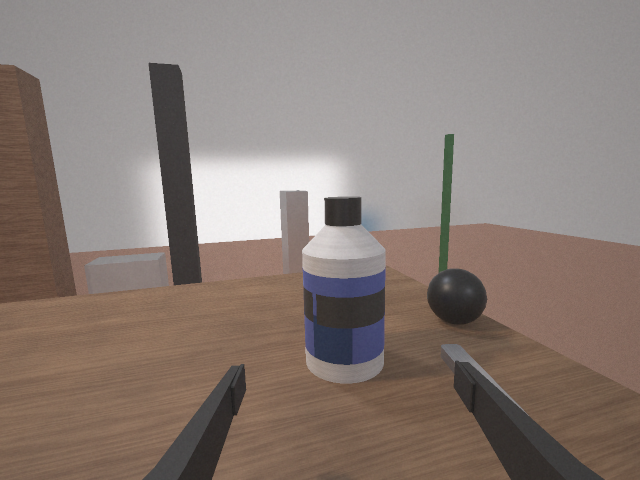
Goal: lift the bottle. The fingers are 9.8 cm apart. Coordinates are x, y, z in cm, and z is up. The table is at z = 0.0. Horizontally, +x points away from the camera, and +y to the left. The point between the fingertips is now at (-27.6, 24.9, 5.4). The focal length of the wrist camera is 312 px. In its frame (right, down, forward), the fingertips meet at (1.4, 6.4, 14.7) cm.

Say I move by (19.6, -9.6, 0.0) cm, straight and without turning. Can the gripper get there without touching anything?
No.
